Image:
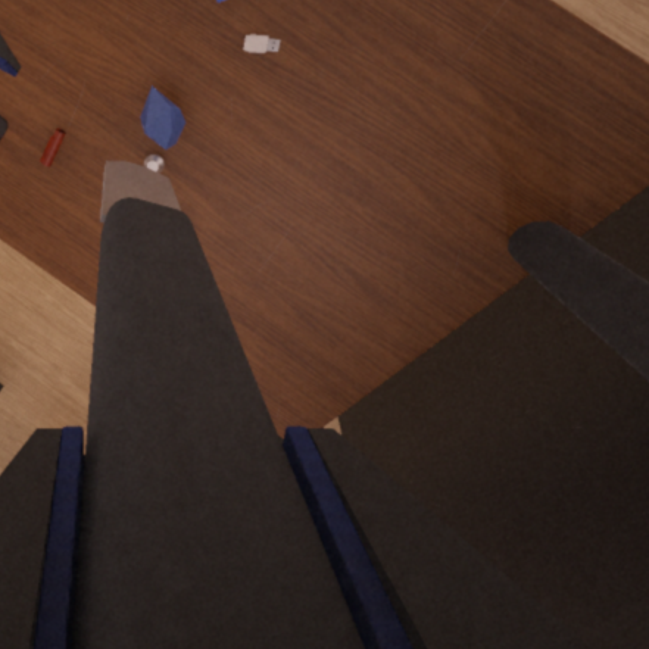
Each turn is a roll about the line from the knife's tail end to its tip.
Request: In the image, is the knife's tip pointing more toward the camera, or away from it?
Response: Away
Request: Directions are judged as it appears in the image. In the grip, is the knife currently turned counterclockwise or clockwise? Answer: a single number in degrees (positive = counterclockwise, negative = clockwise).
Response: -16
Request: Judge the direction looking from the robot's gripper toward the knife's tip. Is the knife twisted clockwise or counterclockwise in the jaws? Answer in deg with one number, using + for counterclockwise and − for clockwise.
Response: -16
